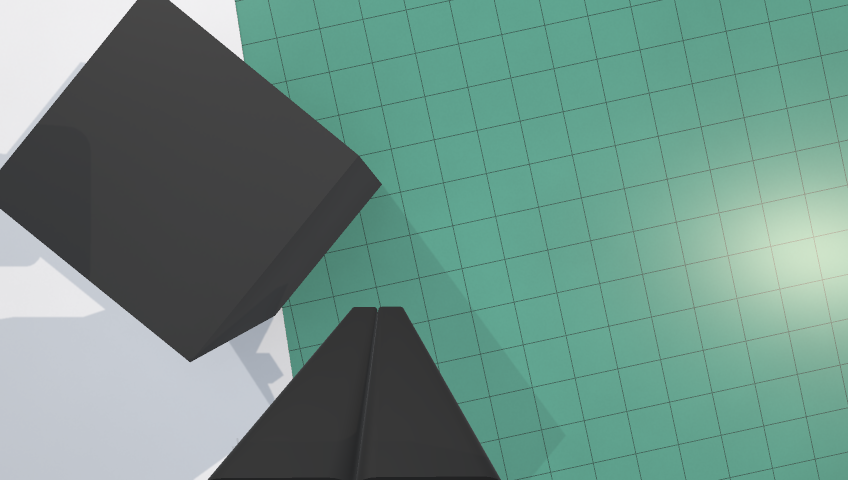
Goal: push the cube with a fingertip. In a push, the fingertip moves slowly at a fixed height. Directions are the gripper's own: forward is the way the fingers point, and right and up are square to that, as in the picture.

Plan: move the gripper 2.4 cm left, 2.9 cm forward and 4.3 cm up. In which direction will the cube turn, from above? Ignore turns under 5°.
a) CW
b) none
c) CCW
c

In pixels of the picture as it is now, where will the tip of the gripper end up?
[276, 109]

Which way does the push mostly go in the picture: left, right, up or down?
up

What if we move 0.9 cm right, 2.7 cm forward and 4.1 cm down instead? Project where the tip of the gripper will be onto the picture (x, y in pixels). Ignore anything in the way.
[421, 360]

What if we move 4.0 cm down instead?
[388, 433]

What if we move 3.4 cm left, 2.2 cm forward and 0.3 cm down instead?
[263, 282]

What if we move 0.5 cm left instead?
[356, 332]

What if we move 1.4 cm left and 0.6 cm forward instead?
[323, 314]

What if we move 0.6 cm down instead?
[381, 351]
